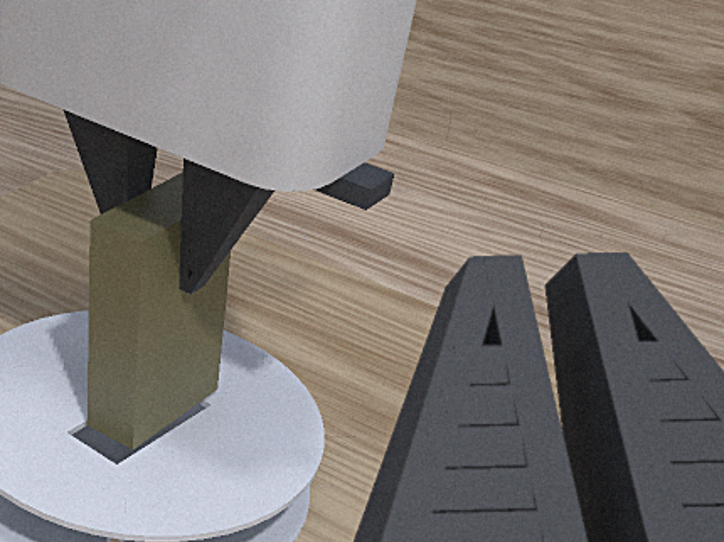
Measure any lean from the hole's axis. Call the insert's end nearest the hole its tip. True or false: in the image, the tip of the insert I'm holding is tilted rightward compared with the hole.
True

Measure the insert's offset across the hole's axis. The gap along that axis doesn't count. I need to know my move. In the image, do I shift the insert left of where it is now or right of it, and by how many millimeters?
Left of it, 3 mm

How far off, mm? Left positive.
-3 mm

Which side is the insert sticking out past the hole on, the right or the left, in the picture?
right

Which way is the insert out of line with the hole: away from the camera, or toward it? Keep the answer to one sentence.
It is out of line away from the camera.

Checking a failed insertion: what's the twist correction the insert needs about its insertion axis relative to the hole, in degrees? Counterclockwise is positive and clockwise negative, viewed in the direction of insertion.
-2°

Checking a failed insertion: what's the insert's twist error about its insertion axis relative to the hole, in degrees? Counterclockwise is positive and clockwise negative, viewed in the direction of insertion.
2°
